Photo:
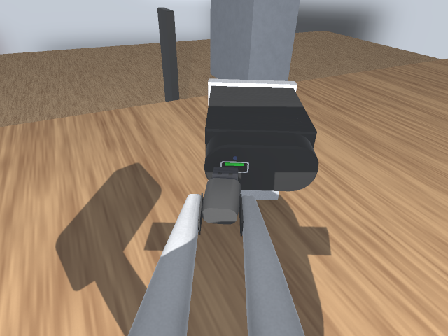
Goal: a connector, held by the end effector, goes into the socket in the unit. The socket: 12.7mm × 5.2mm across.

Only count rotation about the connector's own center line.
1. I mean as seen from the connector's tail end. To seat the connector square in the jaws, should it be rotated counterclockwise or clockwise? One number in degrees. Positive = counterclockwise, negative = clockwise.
-2
